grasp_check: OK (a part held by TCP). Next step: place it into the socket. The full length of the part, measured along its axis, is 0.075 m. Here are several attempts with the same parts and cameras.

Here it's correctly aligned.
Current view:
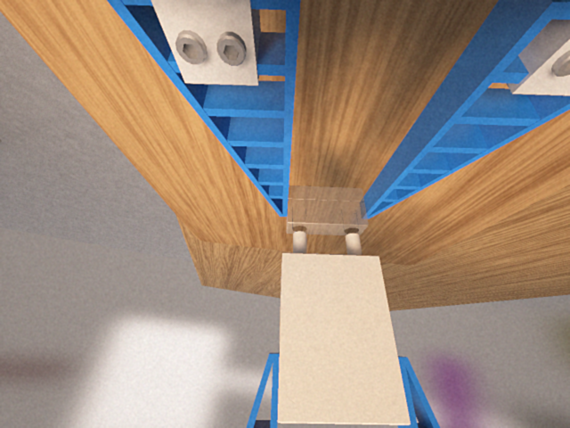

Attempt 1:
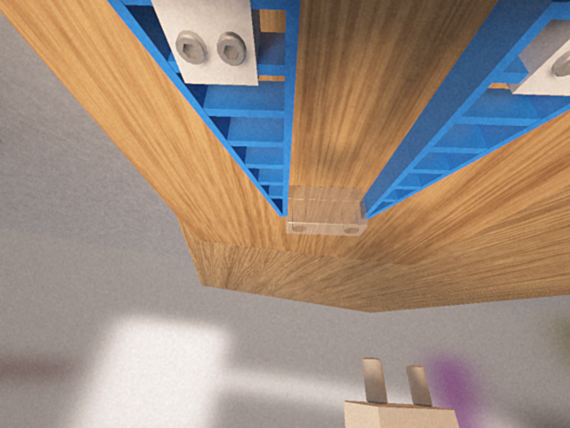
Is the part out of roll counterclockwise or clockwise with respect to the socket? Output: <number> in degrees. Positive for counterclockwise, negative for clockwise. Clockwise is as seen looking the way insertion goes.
-31

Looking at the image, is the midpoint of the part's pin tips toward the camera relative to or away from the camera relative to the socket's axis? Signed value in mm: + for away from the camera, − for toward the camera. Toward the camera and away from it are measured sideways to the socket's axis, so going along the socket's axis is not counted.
8.3

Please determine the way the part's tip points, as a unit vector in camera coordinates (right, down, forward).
[0.07, -0.80, 0.59]

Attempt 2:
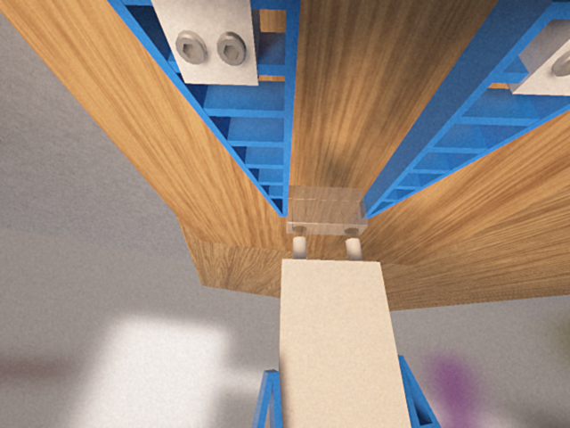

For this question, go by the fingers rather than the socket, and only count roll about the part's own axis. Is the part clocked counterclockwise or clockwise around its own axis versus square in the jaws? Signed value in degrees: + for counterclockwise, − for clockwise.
11

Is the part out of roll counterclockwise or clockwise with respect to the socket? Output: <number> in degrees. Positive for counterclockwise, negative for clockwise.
0

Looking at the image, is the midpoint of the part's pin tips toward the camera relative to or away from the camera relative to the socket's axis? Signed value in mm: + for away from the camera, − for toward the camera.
0.3

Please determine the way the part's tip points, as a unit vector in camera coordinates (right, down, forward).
[0.02, -0.87, 0.49]

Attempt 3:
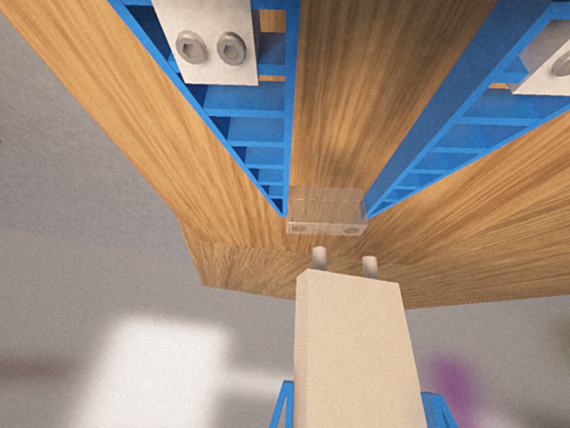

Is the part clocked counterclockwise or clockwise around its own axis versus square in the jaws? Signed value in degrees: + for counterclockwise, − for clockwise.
-21

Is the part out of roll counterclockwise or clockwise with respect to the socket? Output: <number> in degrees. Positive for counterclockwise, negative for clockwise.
-15

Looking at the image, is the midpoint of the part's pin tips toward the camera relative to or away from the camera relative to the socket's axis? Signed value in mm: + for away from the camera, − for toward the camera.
2.2

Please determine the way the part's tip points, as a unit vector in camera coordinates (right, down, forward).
[0.06, -0.84, 0.53]

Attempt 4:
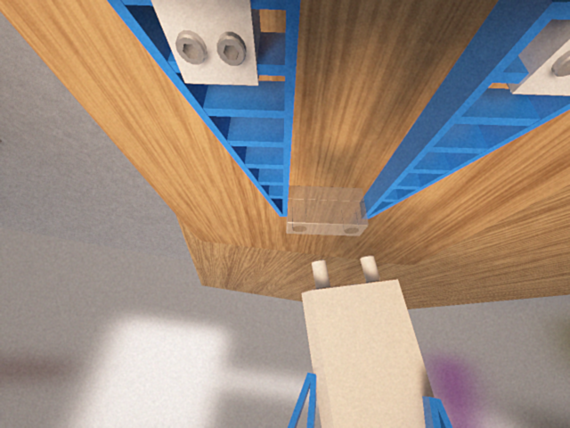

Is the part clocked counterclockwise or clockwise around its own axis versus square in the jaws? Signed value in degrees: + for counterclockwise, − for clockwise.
-26

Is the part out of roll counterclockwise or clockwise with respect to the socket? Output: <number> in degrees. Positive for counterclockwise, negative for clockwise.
-11

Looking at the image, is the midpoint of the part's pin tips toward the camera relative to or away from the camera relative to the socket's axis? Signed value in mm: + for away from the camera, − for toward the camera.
5.5

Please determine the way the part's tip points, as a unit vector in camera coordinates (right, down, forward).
[-0.13, -0.92, 0.37]

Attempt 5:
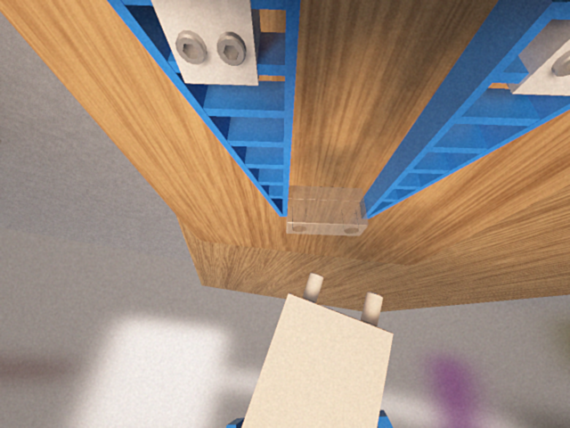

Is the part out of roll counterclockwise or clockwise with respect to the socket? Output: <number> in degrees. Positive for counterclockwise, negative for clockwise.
15

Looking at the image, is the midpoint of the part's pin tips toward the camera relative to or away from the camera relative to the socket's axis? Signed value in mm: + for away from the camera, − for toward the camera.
4.1

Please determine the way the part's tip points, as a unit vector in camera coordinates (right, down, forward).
[0.35, -0.87, 0.34]

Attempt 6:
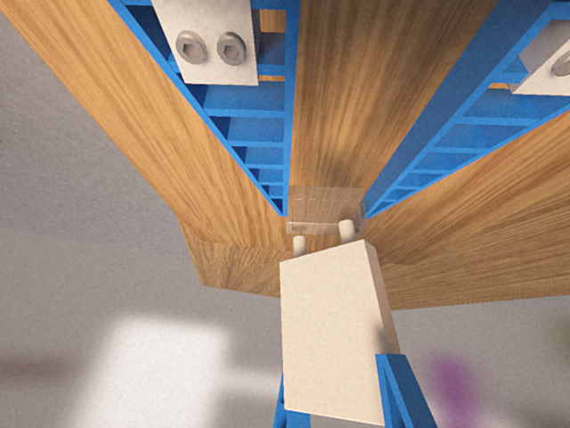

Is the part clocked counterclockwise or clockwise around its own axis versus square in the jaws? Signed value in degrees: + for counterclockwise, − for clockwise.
-19

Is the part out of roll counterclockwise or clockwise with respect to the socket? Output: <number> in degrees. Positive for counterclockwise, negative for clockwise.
41

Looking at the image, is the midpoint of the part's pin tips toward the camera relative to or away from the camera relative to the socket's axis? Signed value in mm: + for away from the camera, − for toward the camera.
-2.1

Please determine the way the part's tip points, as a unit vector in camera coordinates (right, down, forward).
[-0.04, -0.88, 0.48]

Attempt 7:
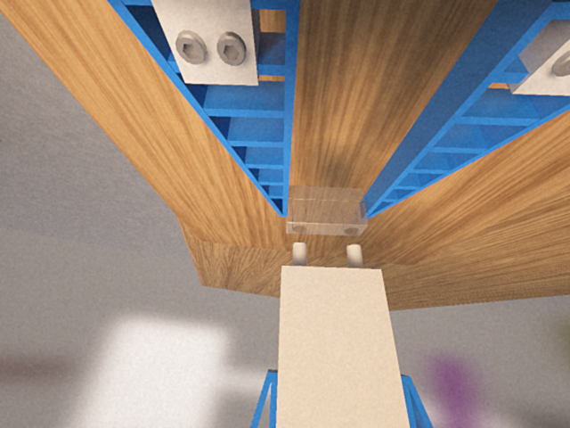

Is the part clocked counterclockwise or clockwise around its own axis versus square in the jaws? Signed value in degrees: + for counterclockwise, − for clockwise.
0

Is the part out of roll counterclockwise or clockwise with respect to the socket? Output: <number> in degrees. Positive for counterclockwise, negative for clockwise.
0

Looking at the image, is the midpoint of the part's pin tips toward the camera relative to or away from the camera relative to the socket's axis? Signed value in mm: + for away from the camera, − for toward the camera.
0.1

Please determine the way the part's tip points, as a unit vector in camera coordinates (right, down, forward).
[0.03, -0.87, 0.49]
